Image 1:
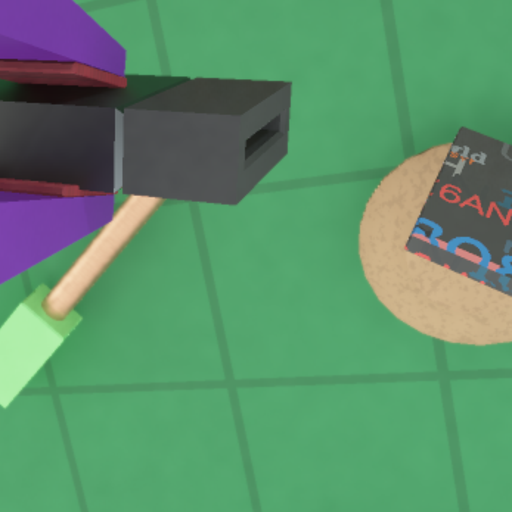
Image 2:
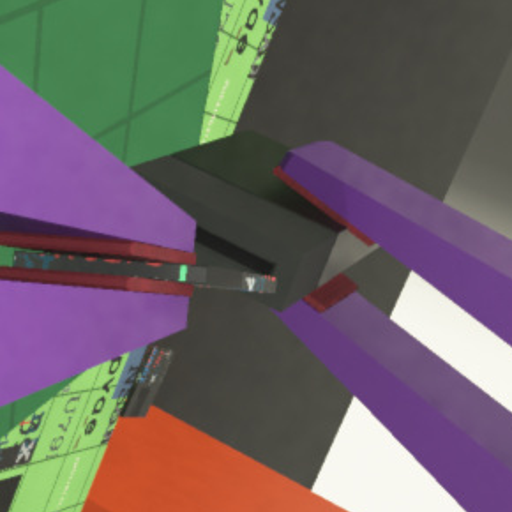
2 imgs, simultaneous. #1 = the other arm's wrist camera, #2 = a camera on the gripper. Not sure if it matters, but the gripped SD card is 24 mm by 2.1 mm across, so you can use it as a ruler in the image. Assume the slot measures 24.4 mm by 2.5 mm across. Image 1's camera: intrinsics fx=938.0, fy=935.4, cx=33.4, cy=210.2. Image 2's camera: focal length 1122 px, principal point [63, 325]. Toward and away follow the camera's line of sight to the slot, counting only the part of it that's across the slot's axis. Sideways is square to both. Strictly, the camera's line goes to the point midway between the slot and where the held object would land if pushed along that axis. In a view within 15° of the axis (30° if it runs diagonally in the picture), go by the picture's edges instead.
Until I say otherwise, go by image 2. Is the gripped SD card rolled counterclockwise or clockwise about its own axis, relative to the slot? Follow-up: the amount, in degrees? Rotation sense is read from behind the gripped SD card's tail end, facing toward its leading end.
Counterclockwise, 21.2°
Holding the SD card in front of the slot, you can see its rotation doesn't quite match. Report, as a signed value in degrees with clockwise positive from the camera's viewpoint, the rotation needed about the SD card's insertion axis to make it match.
+21.2 degrees
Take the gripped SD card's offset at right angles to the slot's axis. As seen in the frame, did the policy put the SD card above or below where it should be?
Below
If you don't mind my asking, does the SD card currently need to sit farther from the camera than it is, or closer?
farther
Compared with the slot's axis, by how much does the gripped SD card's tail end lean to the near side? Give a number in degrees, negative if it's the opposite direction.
15.8
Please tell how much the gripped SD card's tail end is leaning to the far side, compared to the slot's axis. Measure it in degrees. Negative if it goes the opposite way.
-15.8
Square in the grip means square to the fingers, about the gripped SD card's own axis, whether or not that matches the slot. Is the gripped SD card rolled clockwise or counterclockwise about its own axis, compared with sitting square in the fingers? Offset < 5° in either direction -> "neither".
neither
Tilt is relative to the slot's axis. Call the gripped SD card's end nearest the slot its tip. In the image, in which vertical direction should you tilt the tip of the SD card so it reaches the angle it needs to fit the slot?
Up
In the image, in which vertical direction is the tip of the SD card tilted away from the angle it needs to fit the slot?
Down
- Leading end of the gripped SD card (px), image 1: [434, 183]
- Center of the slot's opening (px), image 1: [266, 137]
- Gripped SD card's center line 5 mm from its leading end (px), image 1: [478, 201]
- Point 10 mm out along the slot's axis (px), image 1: [348, 142]
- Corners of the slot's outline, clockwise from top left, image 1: [246, 144], [285, 113], [283, 130], [245, 164]
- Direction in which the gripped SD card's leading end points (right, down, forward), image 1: [-0.85, -0.42, 0.33]
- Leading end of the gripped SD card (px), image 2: [191, 278]
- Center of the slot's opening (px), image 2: [202, 238]
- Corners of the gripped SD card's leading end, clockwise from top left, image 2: [112, 264], [277, 277], [275, 293], [111, 278]
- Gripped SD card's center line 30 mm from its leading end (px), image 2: [112, 267]
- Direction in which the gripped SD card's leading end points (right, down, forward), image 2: [0.41, 0.00, 0.91]
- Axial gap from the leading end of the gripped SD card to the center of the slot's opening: 20.4 mm
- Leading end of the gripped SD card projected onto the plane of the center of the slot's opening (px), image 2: [251, 247]
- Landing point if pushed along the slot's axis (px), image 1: [252, 168]
